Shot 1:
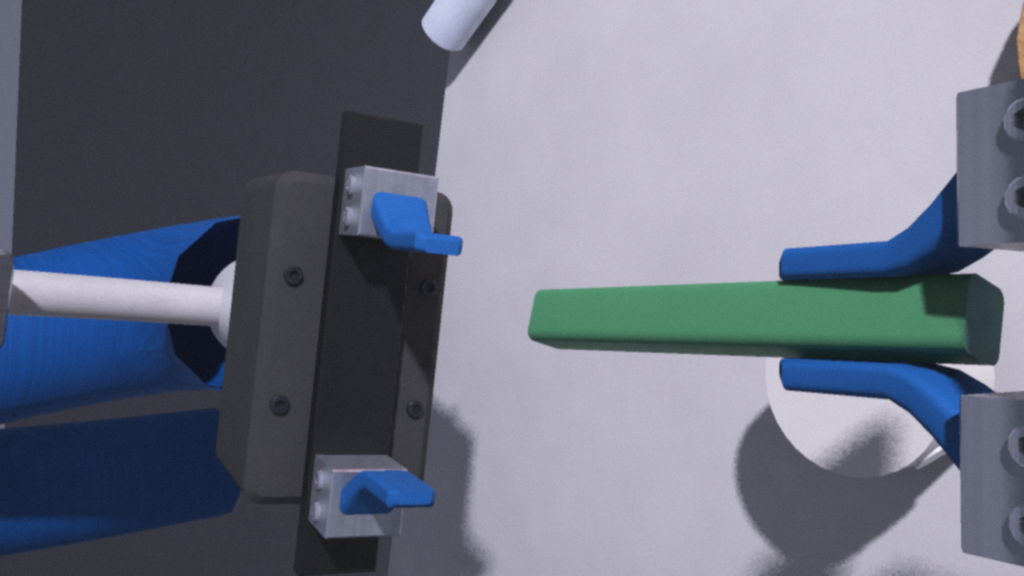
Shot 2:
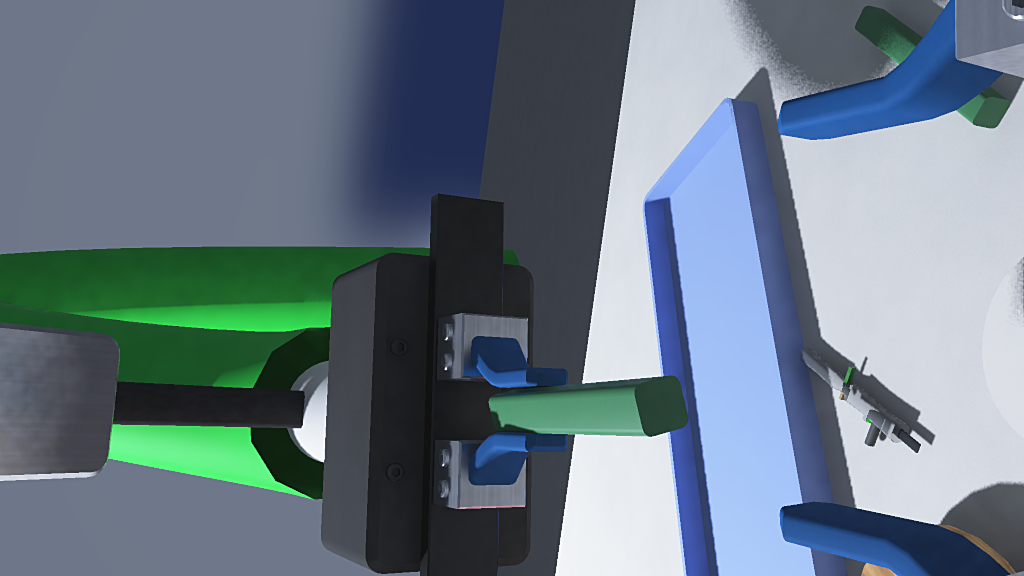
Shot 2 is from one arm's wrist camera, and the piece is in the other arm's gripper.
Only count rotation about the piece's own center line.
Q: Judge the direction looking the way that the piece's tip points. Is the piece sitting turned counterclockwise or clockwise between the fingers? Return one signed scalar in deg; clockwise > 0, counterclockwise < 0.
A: +15
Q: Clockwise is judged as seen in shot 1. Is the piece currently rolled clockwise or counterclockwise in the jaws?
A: Clockwise
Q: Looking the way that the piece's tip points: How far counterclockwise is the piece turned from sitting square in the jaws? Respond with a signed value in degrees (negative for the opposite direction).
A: -15
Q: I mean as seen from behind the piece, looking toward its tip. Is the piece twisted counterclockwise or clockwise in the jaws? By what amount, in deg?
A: Clockwise, 15°
